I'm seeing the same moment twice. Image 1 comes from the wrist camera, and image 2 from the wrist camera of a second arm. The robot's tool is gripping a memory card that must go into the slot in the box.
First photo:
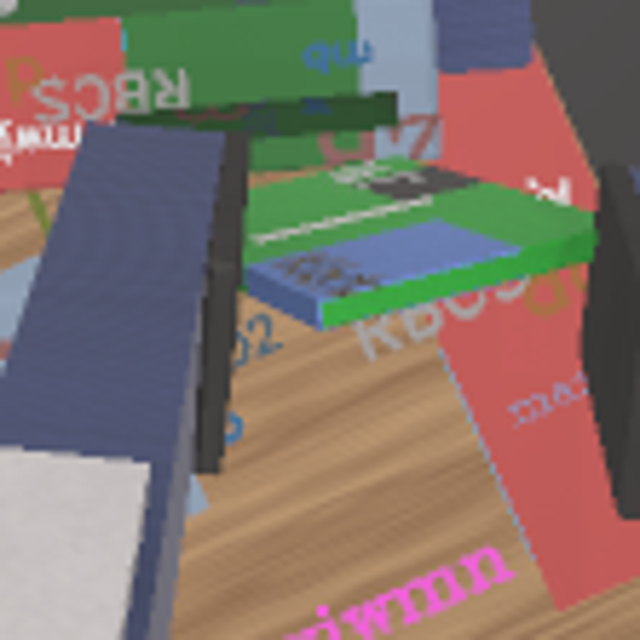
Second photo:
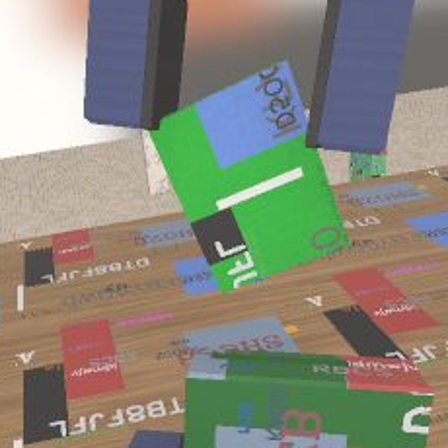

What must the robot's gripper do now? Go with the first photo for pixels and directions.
Swing the memory card's back end 24 deg left and 12 deg away from the camera, pivoting on its leading end. Then guide it straight in.

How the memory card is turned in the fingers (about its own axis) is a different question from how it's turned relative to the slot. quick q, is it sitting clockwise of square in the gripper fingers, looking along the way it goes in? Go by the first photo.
no

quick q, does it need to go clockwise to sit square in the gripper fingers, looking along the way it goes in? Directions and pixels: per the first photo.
yes
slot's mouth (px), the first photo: [257, 120]
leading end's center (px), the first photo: [269, 196]
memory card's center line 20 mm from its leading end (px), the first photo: [390, 241]
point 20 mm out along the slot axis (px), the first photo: [266, 214]
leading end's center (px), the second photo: [284, 268]
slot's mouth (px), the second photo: [279, 359]
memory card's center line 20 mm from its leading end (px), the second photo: [242, 164]
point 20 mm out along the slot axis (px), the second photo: [287, 253]
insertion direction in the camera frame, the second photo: [-0.02, 0.95, 0.32]
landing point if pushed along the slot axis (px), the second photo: [277, 360]
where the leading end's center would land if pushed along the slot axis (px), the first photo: [261, 115]

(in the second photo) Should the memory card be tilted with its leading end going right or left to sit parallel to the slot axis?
left

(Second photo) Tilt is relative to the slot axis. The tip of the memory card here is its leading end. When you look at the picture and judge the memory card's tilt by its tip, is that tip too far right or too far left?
The tip is too far right.
